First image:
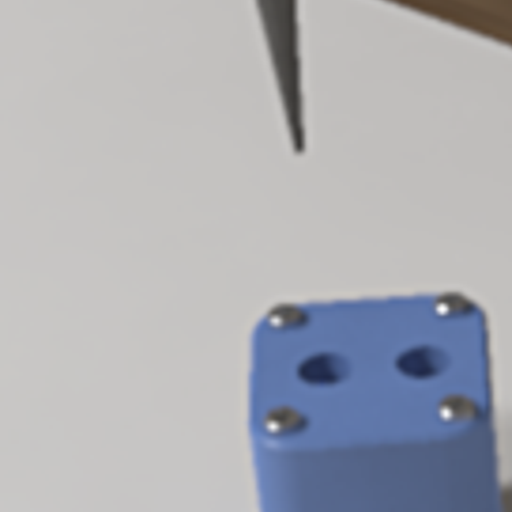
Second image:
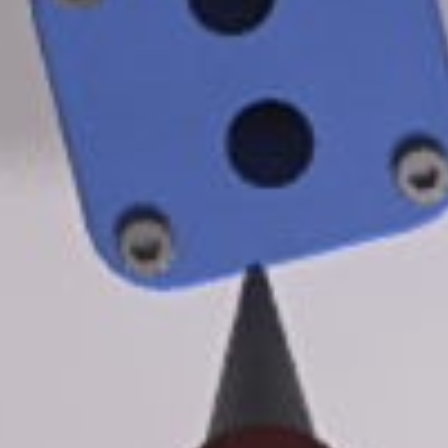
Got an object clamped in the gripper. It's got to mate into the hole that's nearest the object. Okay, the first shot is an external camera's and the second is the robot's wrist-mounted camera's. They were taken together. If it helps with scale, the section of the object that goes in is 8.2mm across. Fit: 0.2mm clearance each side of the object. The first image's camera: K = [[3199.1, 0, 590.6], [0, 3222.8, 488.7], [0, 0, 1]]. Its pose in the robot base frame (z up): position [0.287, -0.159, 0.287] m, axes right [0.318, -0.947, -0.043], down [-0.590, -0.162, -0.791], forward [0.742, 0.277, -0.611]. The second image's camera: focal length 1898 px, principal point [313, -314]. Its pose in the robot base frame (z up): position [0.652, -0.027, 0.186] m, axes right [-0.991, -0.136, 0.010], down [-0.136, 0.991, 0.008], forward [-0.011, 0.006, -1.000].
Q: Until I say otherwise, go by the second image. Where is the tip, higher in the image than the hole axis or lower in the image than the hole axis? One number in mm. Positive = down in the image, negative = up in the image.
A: 0
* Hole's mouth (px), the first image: [325, 369]
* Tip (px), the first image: [299, 151]
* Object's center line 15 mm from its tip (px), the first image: [285, 62]
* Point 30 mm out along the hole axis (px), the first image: [305, 202]
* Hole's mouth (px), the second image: [270, 143]
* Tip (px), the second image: [255, 273]
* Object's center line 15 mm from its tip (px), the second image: [257, 348]
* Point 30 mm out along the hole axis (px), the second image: [265, 236]
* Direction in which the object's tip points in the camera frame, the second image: [-0.04, -0.03, 1.00]
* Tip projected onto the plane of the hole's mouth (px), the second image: [264, 146]
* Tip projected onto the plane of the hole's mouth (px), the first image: [324, 367]
